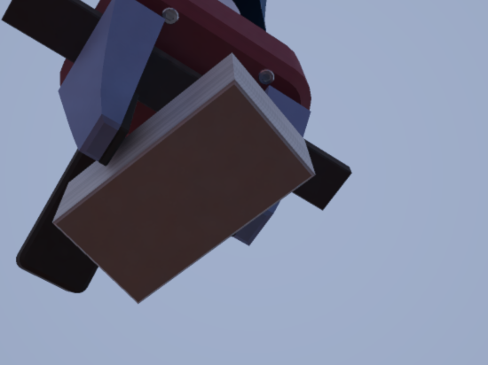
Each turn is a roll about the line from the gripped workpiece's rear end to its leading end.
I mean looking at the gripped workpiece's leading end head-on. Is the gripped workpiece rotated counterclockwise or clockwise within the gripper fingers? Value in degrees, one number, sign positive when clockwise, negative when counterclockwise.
+17.7

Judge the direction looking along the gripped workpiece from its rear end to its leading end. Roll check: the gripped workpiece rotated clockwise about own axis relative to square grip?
No

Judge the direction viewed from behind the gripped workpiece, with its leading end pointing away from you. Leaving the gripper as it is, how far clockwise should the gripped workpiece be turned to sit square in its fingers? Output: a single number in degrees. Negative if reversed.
+17.7
